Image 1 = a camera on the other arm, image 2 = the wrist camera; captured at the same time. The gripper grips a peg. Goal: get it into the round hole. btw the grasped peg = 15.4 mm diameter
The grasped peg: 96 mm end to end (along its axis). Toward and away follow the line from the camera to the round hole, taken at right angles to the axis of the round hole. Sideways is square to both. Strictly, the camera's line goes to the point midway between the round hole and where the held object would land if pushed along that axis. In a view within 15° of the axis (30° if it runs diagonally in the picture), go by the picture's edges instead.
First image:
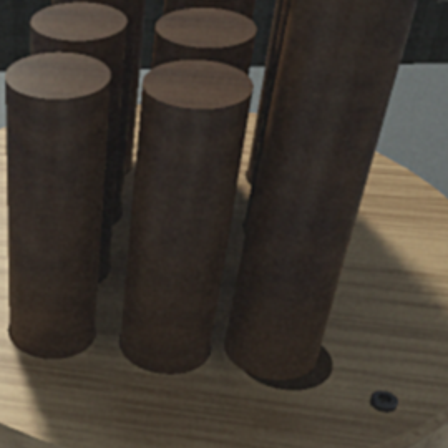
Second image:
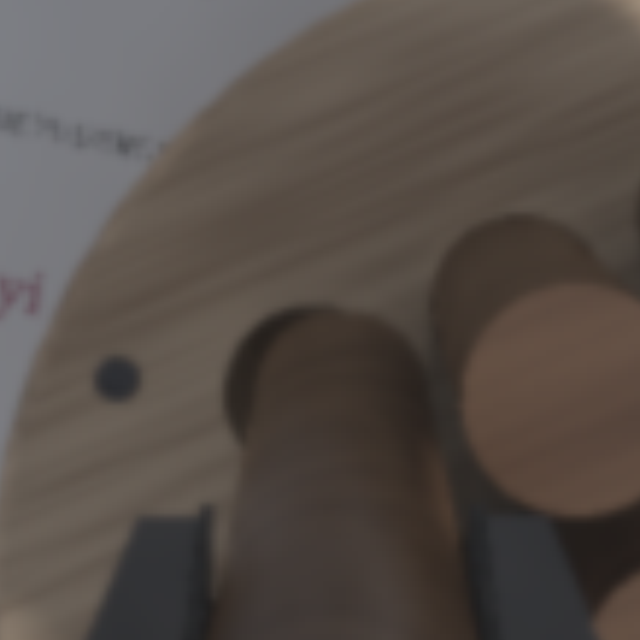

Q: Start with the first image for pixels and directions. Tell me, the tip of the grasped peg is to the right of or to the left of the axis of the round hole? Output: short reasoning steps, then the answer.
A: Tip at (269, 350), round hole at (283, 358)
Gap along the axis ≈ 0.4 mm
Pushed straight in, it lands at (269, 352)
Its miss has a component of 15.5 px left
Scale that way ≈ 6.15 px/mm
Offset = 15.5 / 6.15 = 2.5 mm
Answer: Left

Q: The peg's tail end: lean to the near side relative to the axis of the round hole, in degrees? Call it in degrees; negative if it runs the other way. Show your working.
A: Tip at (269, 350)
50 mm back along its center line: (336, 71)
If it were straight, that would be at (330, 76)
The difference has a component of 5.8 px to the far side
At about 3.15 px/mm, that's 5.8 / 3.15 = 1.8 mm
Its tail end leans asin(1.8 / 50) = 2° that way, so its tip points to the near side
Answer: -2

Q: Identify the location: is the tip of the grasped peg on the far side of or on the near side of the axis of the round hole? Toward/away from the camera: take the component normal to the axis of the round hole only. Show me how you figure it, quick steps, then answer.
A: Tip at (269, 350), round hole at (283, 358)
Gap along the axis ≈ 0.4 mm
Pushed straight in, it lands at (269, 352)
Its miss has a component of 3.3 px to the far side
Scale that way ≈ 3.74 px/mm
Offset = 3.3 / 3.74 = 0.9 mm
Answer: Far side
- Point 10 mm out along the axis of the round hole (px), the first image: (294, 313)
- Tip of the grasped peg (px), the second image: (342, 396)
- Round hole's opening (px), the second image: (312, 393)
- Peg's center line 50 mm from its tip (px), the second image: (342, 556)
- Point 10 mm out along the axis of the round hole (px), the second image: (310, 414)
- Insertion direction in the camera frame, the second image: [0.00, -0.03, 1.00]
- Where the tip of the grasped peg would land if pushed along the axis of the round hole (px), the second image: (342, 395)

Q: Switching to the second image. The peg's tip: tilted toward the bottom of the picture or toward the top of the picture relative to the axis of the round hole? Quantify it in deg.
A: Up, 2°

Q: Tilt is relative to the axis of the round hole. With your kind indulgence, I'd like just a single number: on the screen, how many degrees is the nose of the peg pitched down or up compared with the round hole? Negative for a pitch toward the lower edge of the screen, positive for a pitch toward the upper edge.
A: +2°
